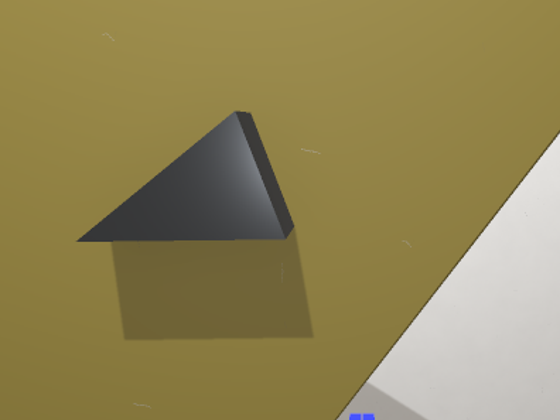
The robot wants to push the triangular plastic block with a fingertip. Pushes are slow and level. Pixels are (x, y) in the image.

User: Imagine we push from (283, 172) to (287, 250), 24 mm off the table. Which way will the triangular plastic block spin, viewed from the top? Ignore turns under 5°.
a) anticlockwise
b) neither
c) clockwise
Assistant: c
